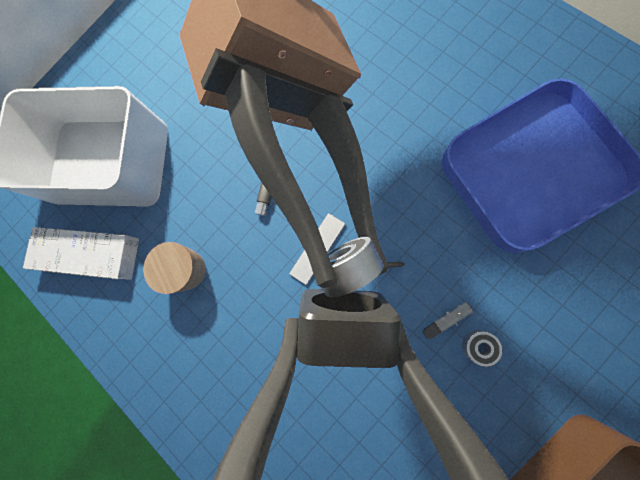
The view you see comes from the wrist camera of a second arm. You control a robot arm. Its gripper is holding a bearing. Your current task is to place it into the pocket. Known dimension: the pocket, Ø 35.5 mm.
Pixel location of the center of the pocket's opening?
(346, 300)
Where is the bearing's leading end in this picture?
(353, 278)
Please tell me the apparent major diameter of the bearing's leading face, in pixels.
65 px
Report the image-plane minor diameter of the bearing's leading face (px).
21 px
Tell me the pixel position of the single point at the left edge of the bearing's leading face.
(325, 291)
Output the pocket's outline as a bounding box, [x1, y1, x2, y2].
[311, 291, 381, 312]
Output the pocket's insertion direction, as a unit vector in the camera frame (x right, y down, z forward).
[-0.05, 0.99, 0.11]
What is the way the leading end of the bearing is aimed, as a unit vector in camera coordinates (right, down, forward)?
[0.47, 0.86, 0.20]
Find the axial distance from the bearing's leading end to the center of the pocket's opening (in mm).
9.3 mm
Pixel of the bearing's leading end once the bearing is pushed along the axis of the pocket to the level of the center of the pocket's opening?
(352, 295)
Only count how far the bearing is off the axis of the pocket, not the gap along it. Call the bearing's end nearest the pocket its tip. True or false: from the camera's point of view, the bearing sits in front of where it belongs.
False
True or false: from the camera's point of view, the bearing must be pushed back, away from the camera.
False
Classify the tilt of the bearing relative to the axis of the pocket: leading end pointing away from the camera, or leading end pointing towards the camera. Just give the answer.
Away
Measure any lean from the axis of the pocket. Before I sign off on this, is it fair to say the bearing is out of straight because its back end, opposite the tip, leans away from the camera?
No
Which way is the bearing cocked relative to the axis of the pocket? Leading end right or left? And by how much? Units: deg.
Right, 30°
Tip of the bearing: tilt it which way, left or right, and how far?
30° to the left
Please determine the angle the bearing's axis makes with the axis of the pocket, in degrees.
32°
